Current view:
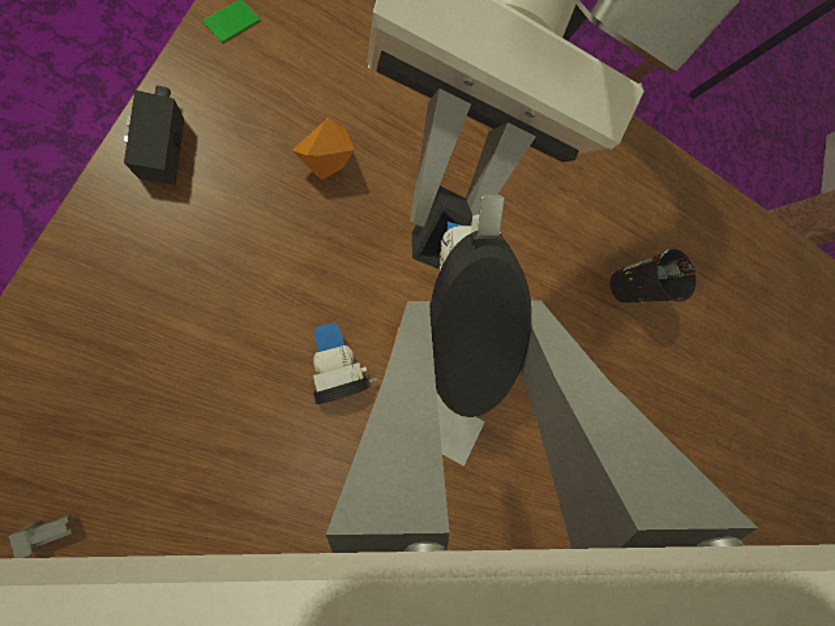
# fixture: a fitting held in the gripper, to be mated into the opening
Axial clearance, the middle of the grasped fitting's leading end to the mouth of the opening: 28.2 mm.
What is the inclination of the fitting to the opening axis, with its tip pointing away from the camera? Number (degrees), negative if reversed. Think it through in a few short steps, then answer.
If it were straight, the fitting would be seen about 27° from end-on
It's seen about 22° from end-on
Its back end leans 27 - 22 = 5° towards the camera, so its tip points away from the camera
=> 5

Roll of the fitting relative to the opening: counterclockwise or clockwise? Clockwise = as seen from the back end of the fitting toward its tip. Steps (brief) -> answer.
Across its tip, its midline runs from [449, 245] to [470, 246]
Matched to the opening, that would run from [450, 241] to [468, 250]
So it's rolled about 25° counterclockwise
=> Counterclockwise

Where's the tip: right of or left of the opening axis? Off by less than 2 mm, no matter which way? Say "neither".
Right

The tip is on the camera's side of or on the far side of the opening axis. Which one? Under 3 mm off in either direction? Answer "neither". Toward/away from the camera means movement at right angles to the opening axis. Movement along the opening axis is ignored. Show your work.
Tip at [459, 246], opening at [442, 240]
Gap along the axis ≈ 28.2 mm
Pushed straight in, it lands at [453, 221]
Its miss has a component of 15.2 px towards the camera
Scale that way ≈ 1.78 px/mm
Offset = 15.2 / 1.78 = 8.5 mm
=> Camera's side

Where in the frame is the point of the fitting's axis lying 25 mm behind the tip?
[464, 269]

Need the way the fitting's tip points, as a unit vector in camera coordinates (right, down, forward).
[0.03, -0.53, 0.85]

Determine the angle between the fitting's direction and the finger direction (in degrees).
7

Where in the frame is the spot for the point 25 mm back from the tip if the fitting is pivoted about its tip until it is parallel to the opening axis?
[467, 274]
